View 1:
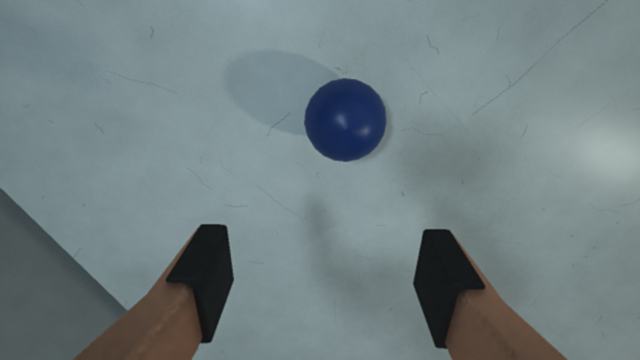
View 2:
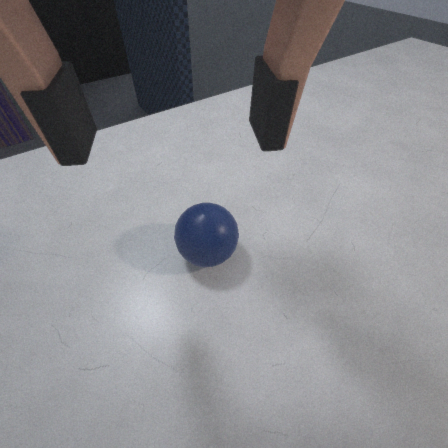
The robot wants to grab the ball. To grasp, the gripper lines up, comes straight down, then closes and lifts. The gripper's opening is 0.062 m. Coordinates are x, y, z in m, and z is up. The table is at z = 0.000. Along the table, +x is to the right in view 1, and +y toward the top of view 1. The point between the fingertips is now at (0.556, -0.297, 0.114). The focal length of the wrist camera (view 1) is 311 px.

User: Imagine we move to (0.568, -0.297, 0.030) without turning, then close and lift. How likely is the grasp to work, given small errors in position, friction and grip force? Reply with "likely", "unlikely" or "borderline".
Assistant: borderline

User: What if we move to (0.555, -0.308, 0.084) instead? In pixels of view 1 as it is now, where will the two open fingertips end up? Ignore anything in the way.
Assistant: (251, 230) and (393, 233)

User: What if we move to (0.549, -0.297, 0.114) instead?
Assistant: (210, 253) and (396, 257)

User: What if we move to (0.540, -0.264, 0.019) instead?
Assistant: (240, 98) and (350, 100)

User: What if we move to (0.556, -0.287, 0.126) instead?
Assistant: (215, 251) and (433, 256)
